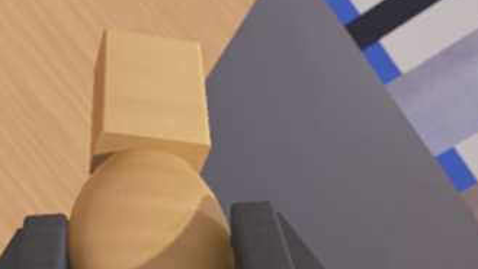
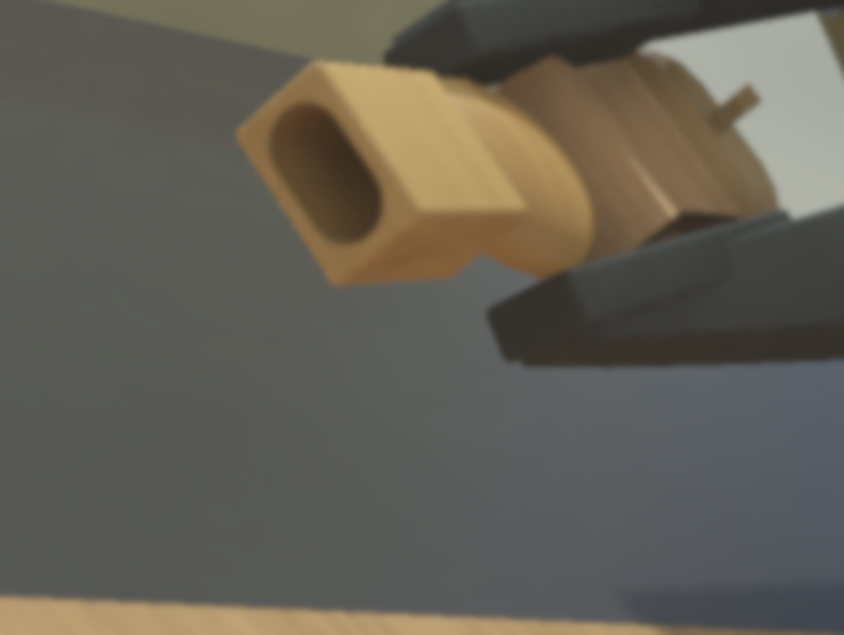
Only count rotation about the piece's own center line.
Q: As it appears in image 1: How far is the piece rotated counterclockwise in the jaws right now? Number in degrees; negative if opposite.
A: -14

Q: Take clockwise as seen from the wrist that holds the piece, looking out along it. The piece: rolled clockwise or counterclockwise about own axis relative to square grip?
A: clockwise

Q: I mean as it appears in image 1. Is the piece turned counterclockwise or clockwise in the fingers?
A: clockwise

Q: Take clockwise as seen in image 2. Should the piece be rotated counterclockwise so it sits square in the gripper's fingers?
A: no
